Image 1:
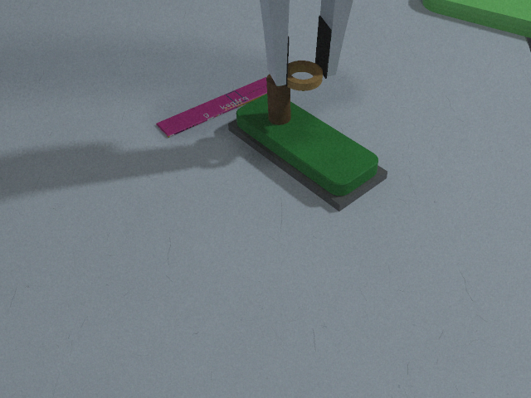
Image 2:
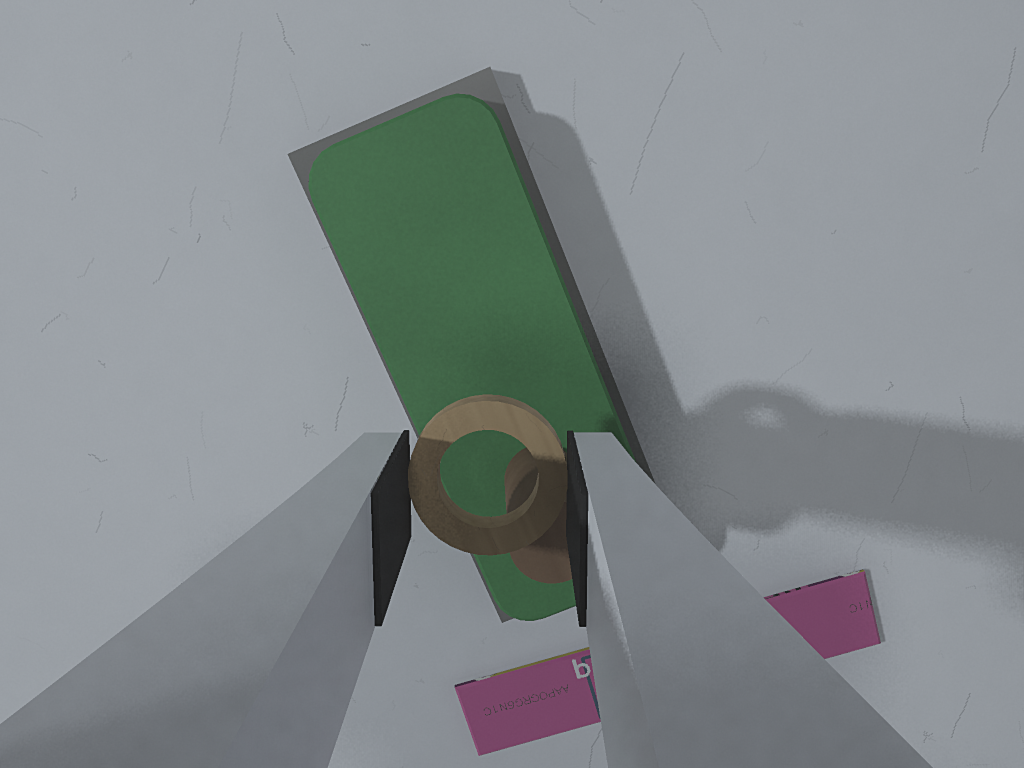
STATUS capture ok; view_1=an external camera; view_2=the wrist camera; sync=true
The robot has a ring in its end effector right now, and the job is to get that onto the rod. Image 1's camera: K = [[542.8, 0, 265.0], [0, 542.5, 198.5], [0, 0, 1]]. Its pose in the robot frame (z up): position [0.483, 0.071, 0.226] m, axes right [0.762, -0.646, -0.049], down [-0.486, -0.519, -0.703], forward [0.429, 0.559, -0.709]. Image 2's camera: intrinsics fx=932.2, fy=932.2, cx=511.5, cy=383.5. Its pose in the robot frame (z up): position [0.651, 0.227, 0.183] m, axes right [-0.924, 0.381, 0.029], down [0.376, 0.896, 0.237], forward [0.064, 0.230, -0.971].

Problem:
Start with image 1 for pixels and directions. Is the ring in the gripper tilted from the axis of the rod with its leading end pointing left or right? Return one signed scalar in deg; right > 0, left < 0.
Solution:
-3
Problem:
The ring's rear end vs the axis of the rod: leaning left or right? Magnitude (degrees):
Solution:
Right, 3 deg
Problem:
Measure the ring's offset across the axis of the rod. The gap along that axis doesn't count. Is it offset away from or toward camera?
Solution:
Toward
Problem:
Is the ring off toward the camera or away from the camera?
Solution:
toward the camera
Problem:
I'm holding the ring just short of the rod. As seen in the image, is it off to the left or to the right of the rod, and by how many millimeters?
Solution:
To the right, 14 mm
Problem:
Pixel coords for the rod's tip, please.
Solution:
(278, 78)
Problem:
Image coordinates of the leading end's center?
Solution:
(302, 79)
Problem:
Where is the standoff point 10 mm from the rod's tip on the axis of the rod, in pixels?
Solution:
(277, 63)
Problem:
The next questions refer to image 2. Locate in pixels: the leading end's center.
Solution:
(488, 469)
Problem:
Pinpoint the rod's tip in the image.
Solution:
(552, 542)
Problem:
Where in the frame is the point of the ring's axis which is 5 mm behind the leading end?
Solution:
(487, 479)
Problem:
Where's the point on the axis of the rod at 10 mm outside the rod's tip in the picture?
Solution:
(557, 569)
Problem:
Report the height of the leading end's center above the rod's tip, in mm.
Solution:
5 mm
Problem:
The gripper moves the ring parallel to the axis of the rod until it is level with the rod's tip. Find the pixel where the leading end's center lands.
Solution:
(488, 459)
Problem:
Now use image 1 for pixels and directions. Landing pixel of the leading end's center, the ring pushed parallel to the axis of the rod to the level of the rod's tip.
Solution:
(302, 86)
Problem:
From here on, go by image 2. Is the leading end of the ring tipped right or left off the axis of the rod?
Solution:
Right
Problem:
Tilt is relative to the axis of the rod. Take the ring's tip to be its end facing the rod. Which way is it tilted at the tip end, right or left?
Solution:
right
